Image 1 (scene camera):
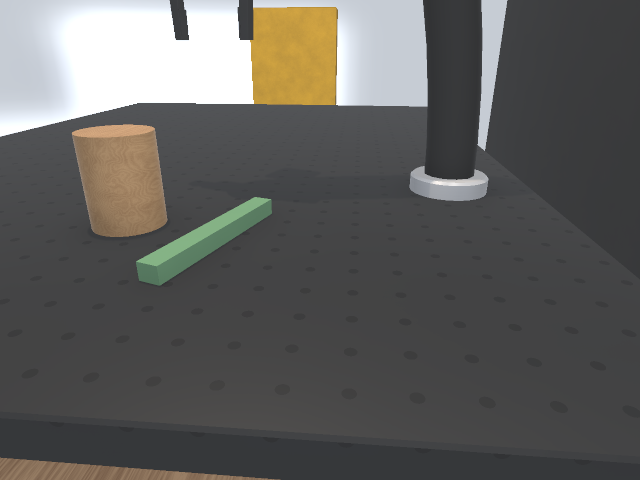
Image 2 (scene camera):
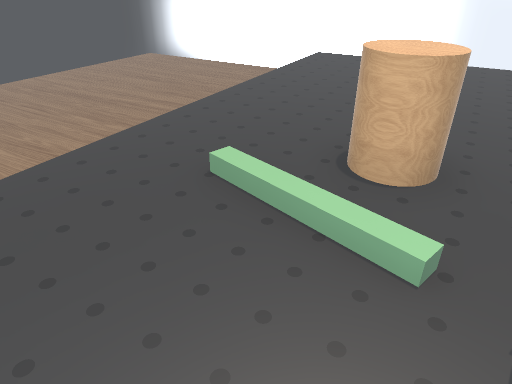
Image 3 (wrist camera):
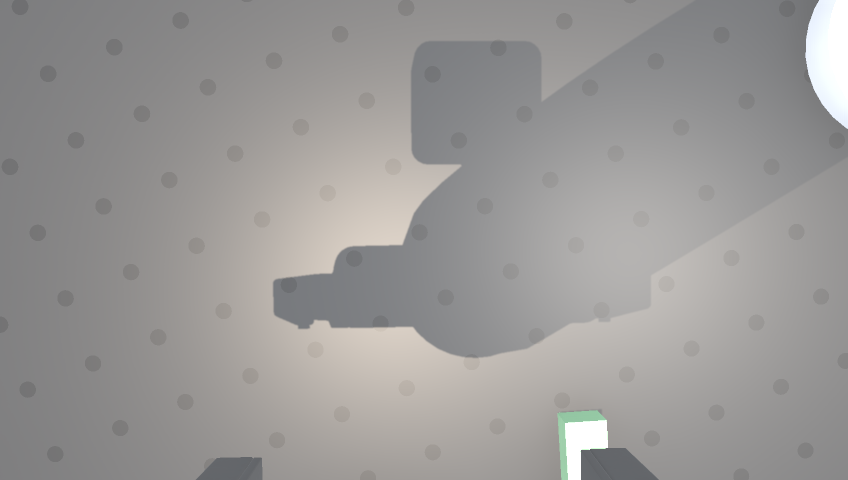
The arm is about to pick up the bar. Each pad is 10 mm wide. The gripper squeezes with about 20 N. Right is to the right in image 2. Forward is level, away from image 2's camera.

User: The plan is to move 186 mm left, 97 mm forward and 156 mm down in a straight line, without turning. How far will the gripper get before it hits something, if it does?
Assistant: About 127 mm
